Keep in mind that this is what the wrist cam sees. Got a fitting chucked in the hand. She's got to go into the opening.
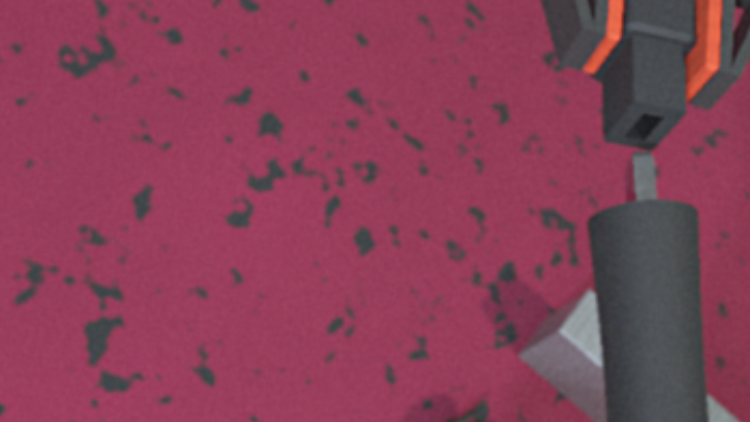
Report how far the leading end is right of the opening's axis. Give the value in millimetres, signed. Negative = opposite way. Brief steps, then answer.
Leading end at [638, 157], opening at [644, 127]
Gap along the axis ≈ 3.1 mm
Pushed straight in, it lands at [637, 133]
Its miss has a component of 6.6 px left
Scale that way ≈ 8.39 px/mm
Offset = 6.6 / 8.39 = 0.8 mm
Final answer: -0.8

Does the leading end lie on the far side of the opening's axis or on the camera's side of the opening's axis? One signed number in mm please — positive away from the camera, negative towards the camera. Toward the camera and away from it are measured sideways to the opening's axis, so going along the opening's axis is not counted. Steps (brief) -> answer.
Leading end at [638, 157], opening at [644, 127]
Gap along the axis ≈ 3.1 mm
Pushed straight in, it lands at [637, 133]
Its miss has a component of 6.5 px away from the camera
Scale that way ≈ 4.26 px/mm
Offset = 6.5 / 4.26 = 1.5 mm
Final answer: +1.5

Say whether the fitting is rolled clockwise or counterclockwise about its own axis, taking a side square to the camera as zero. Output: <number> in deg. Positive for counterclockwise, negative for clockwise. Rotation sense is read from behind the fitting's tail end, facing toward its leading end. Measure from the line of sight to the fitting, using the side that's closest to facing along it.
-13

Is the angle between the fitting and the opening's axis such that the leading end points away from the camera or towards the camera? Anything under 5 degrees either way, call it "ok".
towards

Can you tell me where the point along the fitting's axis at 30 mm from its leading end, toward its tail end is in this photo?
[656, 406]

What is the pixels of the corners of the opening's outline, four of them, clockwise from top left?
[643, 113], [664, 117], [644, 140], [623, 136]

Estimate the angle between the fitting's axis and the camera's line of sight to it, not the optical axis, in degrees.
71 degrees
